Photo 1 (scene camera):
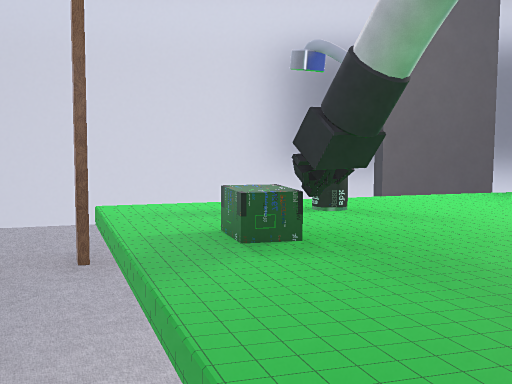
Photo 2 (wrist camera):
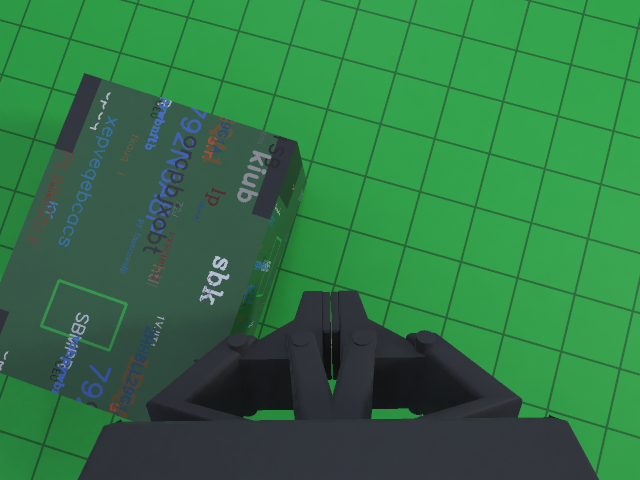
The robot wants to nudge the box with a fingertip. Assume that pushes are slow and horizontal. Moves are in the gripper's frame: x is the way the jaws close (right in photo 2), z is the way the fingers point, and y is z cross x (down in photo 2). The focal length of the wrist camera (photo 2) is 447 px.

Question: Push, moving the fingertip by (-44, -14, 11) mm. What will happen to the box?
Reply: It slides along with almost no turn.

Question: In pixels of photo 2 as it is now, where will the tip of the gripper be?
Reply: (181, 258)

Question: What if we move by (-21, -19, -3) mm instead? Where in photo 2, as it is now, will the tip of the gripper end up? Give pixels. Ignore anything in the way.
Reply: (249, 271)

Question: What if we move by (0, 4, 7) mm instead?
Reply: (330, 311)
